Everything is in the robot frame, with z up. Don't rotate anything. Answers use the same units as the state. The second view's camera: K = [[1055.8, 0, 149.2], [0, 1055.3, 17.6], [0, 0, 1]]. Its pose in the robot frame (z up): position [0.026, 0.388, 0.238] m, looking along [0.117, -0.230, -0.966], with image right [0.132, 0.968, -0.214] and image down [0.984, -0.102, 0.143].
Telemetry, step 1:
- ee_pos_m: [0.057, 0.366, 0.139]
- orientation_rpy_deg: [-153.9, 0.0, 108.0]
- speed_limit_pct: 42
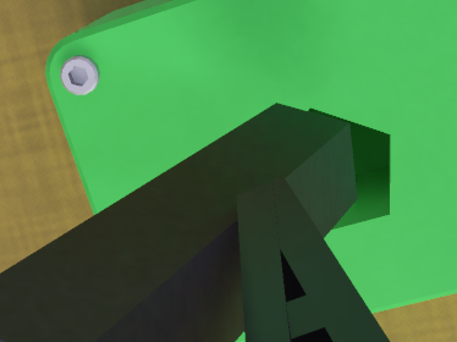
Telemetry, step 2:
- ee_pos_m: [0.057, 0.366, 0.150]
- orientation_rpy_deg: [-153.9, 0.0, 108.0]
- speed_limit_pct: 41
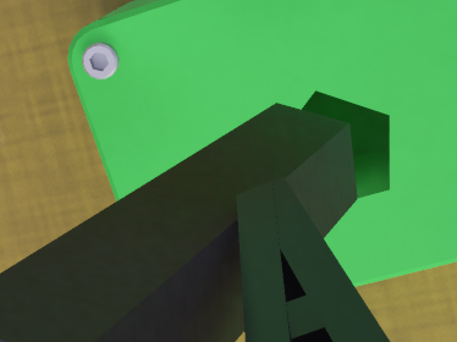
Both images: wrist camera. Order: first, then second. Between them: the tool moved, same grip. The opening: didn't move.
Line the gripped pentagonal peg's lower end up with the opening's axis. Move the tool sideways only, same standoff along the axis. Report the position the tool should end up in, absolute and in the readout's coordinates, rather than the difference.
[0.062, 0.369, 0.150]
